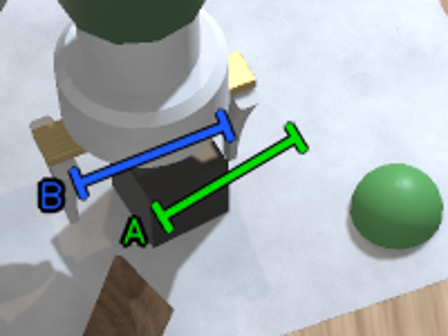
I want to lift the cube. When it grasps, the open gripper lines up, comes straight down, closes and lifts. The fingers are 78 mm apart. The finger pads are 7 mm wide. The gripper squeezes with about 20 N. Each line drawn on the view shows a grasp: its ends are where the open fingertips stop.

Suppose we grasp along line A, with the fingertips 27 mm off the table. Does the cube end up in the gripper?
No
